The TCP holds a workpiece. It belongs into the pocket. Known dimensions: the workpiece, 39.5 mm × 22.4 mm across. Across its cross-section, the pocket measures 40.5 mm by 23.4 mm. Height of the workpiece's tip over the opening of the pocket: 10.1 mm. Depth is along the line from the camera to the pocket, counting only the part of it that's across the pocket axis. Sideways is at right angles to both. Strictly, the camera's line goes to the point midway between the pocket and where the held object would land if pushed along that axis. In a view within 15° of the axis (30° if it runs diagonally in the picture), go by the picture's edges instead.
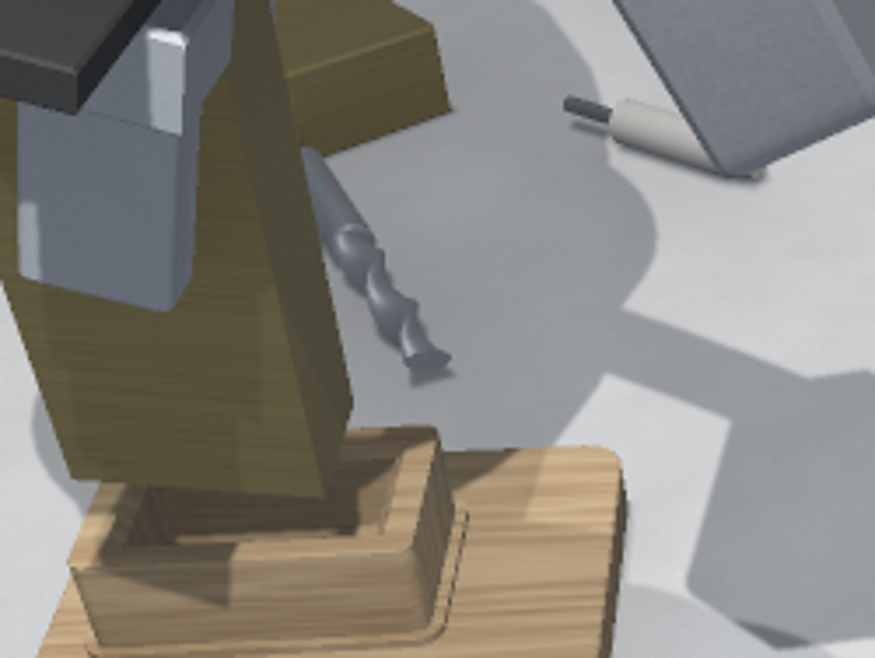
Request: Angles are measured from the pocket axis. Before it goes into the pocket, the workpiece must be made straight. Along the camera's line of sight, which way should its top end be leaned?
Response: Away from the camera

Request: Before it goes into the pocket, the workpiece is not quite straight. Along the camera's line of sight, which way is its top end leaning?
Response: Toward the camera

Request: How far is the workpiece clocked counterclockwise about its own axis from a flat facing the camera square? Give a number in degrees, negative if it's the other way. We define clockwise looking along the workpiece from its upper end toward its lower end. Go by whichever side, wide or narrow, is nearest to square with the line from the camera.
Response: -24

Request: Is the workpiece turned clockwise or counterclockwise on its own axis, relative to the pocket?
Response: Clockwise
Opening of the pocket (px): (259, 493)
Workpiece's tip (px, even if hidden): (217, 444)
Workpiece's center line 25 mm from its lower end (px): (184, 328)
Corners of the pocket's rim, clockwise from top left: (151, 459), (393, 448), (372, 528), (118, 541)
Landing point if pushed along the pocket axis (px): (233, 494)
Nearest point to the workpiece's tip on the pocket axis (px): (244, 443)
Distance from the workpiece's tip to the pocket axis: 4.4 mm
